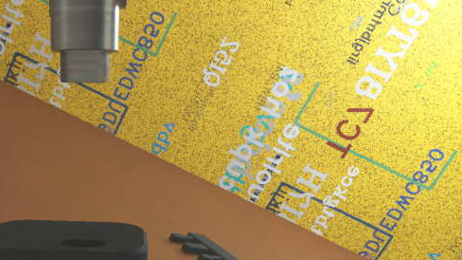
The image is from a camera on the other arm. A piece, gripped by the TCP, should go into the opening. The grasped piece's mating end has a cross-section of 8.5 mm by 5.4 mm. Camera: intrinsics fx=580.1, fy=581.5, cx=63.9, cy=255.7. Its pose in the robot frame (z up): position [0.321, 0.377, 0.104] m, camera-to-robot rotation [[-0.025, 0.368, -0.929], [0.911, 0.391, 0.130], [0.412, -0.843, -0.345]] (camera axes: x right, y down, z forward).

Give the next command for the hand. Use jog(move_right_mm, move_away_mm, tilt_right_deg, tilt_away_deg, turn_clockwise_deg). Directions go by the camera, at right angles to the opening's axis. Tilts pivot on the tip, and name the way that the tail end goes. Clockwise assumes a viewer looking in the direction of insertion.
jog(0.0, 0.0, 0, 0, 0)
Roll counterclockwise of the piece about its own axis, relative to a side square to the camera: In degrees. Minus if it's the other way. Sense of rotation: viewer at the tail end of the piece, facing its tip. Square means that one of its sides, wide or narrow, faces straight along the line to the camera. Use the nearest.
-5
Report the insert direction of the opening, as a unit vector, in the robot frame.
[0.10, 0.41, -0.91]
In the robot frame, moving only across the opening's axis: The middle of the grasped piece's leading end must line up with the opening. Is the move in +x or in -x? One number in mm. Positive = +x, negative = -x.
0.0
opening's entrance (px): (82, 243)
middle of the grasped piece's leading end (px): (84, 82)
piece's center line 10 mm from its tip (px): (85, 20)
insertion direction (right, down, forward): [0.00, 0.96, 0.27]
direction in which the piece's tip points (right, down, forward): [0.00, 0.96, 0.27]
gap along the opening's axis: 28.6 mm
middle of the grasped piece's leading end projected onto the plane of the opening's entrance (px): (82, 243)
